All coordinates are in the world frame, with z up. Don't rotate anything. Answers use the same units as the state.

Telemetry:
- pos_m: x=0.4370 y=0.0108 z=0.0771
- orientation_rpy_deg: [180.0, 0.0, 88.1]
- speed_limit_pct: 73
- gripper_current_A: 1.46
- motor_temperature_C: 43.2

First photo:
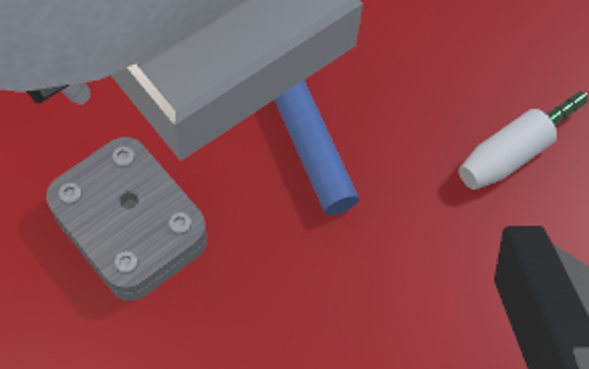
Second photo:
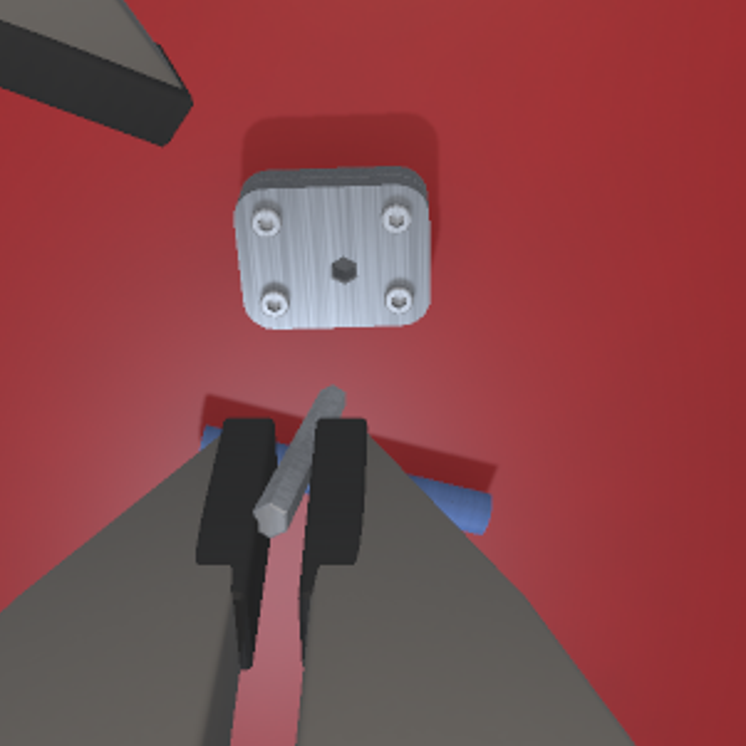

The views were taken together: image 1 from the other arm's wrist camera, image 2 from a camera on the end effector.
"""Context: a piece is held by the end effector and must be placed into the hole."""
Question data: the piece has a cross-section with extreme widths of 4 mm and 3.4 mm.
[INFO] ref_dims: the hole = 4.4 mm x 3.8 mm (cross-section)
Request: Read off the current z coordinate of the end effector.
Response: 0.0771
